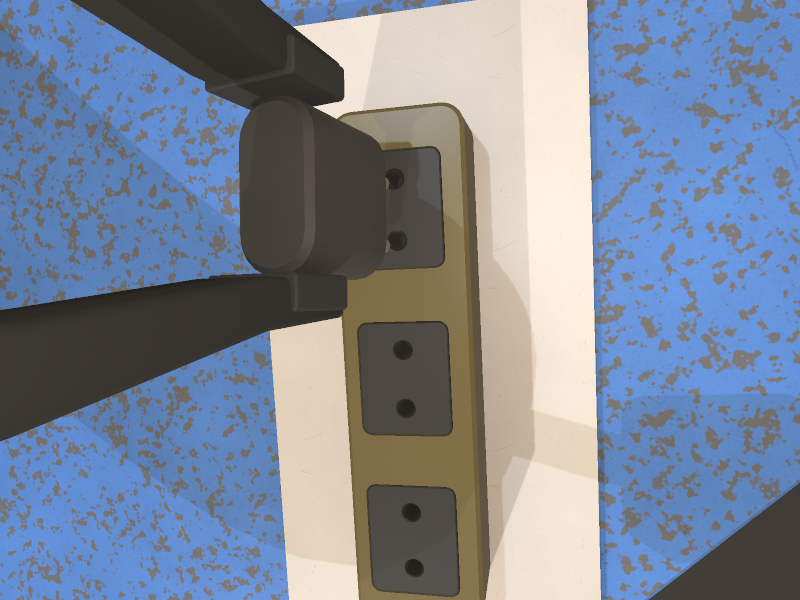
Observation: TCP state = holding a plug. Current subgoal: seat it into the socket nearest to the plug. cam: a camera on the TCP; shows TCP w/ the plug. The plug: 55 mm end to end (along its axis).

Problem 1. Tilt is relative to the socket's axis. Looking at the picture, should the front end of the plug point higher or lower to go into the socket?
higher

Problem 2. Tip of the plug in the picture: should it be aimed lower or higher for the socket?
higher

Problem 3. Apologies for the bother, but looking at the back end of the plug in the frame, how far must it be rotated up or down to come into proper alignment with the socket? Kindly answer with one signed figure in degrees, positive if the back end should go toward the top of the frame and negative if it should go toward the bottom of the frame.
-5°

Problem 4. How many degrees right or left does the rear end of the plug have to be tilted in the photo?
14° right.

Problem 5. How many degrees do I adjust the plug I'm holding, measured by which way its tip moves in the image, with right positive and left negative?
-14°

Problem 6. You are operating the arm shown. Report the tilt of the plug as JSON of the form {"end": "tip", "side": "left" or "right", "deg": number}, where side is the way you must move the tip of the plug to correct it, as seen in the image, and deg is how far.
{"end": "tip", "side": "left", "deg": 14}

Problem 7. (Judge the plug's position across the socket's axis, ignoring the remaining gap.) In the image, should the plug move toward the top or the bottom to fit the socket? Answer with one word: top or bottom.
top

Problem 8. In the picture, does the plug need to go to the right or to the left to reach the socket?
It needs to go to the right.

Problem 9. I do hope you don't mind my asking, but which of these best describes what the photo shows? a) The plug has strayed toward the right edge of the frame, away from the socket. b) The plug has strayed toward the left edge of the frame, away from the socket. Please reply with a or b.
b
